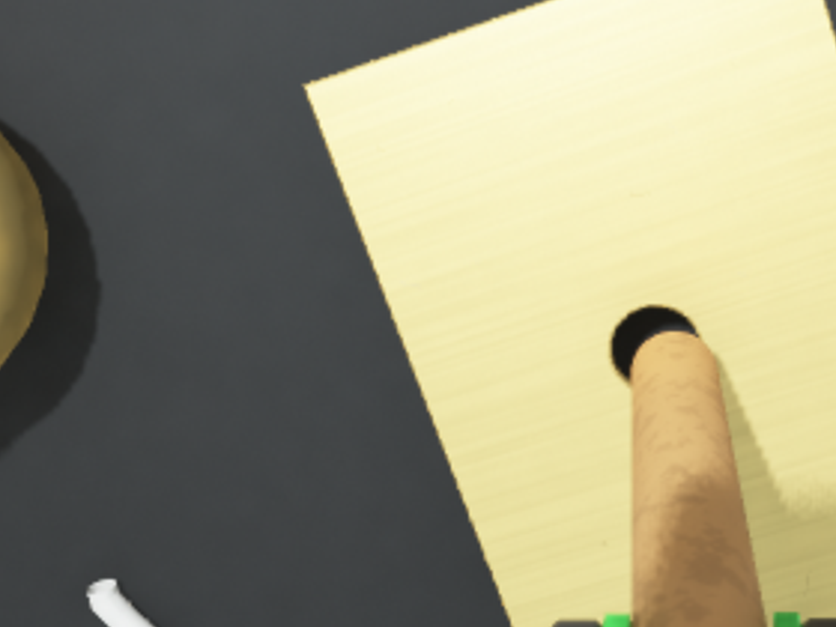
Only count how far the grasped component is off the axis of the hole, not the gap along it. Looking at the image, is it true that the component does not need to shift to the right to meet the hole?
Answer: Yes
